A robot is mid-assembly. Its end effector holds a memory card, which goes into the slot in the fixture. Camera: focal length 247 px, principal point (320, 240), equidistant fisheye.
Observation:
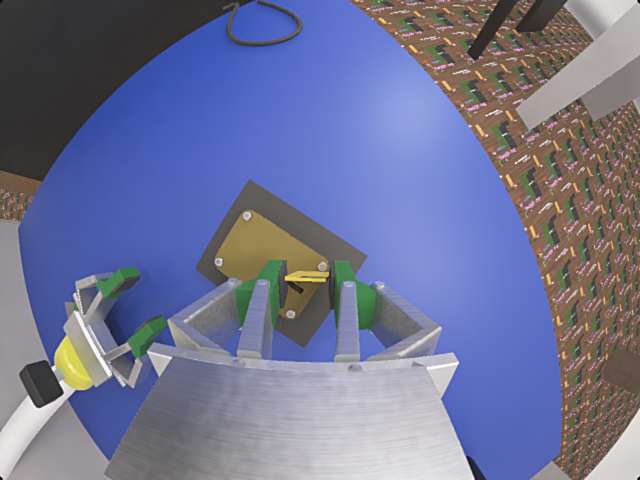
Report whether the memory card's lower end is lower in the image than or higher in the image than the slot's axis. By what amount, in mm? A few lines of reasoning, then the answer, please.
Leading end at (314, 273), slot at (287, 281)
Gap along the axis ≈ 2.6 mm
Pushed straight in, it lands at (314, 272)
Its miss has a component of 9.3 px toward the top of the picture
Scale that way ≈ 1.41 px/mm
Offset = 9.3 / 1.41 = 6.6 mm
Answer: 6.6 mm higher
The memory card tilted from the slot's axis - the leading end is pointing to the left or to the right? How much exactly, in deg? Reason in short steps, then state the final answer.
Leading end at (314, 273)
30 mm back along its center line: (305, 279)
If it were straight, that would be at (310, 277)
The difference has a component of 5.4 px to the left
At about 1.75 px/mm, that's 5.4 / 1.75 = 3.1 mm
Its rear end leans asin(3.1 / 30) = 6° that way, so its leading end points to the right
Answer: 6 degrees right
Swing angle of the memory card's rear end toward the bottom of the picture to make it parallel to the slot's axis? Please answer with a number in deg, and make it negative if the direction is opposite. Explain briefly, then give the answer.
Leading end at (314, 273)
30 mm back along its center line: (305, 279)
If it were straight, that would be at (310, 277)
The difference has a component of 1.6 px toward the bottom of the picture
At about 1.74 px/mm, that's 1.6 / 1.74 = 0.9 mm
Its rear end leans asin(0.9 / 30) = 2° that way, so its leading end points toward the top of the picture
Answer: -2
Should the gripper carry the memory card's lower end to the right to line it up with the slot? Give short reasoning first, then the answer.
Leading end at (314, 273), slot at (287, 281)
Gap along the axis ≈ 2.6 mm
Pushed straight in, it lands at (314, 272)
Its miss has a component of 27.8 px to the right
Scale that way ≈ 1.41 px/mm
Offset = 27.8 / 1.41 = 19.7 mm
Answer: no
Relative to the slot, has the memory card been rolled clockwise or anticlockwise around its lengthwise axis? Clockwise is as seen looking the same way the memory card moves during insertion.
anticlockwise
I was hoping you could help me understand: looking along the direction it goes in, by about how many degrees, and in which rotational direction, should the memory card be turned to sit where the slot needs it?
33° clockwise
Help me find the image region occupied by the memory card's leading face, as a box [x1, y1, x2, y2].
[297, 271, 332, 275]
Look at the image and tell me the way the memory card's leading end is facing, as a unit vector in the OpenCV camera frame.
[0.15, 0.02, 0.99]
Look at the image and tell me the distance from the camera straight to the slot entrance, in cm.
17.7 cm
